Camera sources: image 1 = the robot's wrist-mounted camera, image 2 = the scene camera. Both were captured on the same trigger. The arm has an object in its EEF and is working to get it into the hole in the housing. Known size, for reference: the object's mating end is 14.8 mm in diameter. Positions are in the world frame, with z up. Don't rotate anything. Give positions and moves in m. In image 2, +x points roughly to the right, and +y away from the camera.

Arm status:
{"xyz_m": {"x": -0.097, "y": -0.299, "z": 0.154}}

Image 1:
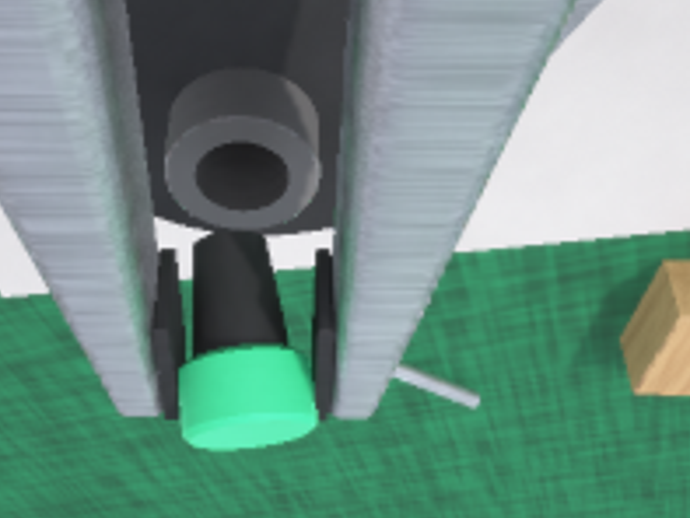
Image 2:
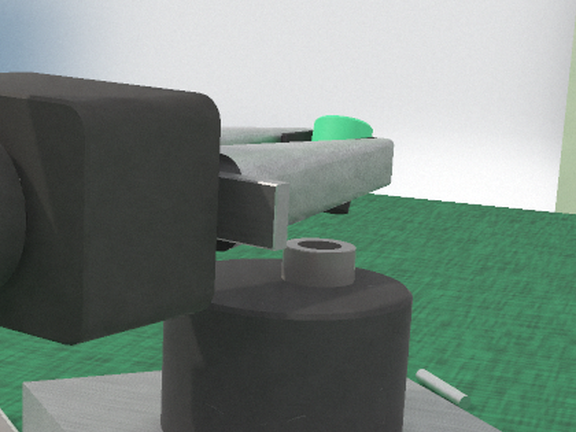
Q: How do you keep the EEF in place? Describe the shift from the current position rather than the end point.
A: {"x": 0.000, "y": 0.000, "z": 0.000}
